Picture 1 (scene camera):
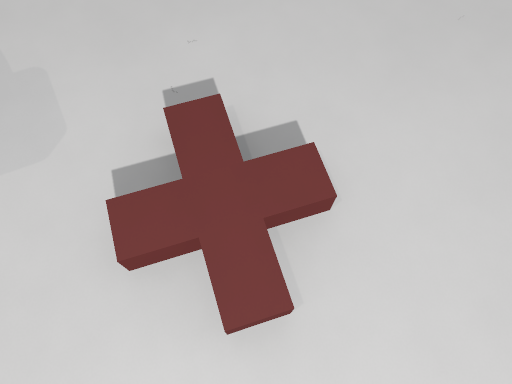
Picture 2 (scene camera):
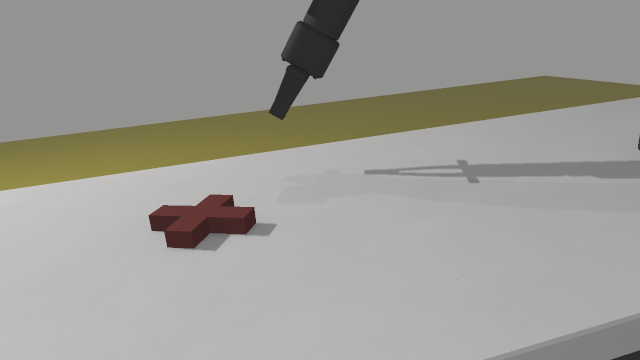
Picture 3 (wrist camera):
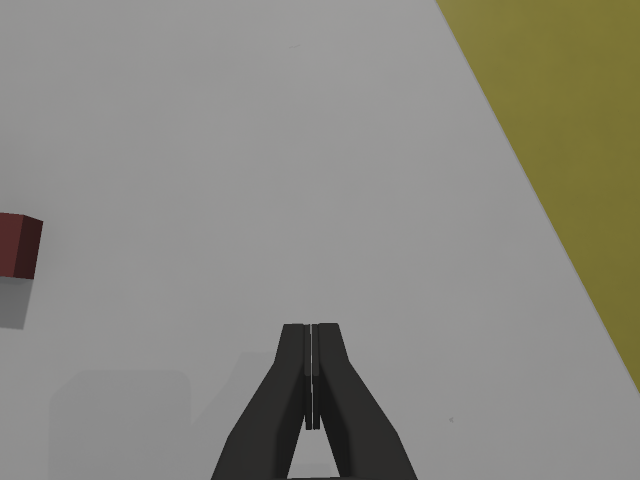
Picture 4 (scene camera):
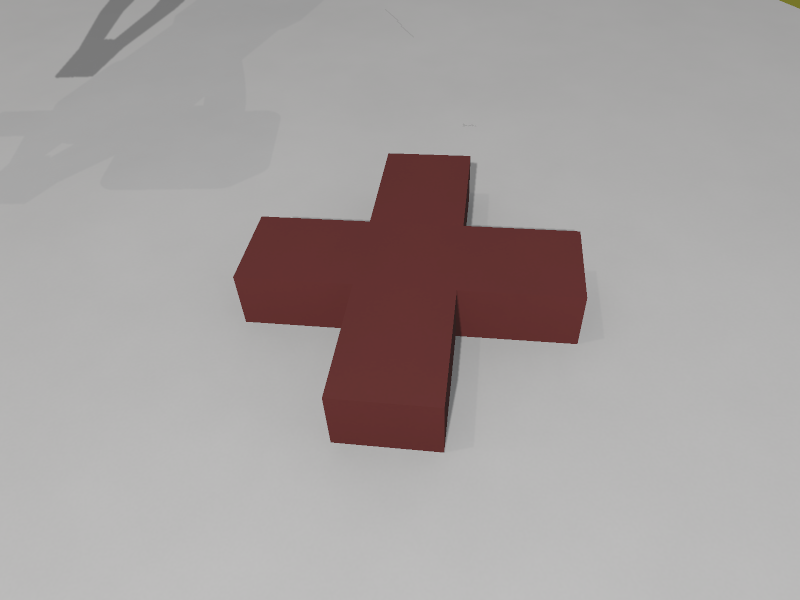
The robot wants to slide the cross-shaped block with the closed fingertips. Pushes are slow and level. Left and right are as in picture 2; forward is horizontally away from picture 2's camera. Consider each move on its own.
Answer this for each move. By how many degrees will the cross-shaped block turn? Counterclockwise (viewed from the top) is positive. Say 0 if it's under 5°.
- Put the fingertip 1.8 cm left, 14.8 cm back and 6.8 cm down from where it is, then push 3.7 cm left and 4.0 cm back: -40
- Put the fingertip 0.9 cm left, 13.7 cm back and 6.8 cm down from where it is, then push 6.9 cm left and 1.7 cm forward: 38
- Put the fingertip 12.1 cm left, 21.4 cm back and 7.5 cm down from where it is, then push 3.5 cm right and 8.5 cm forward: -44
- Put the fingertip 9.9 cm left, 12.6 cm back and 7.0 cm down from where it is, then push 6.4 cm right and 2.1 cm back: -52
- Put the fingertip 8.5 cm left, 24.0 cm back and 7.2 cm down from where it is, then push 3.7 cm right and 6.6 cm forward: 36
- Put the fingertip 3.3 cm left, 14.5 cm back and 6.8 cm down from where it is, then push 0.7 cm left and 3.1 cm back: -23
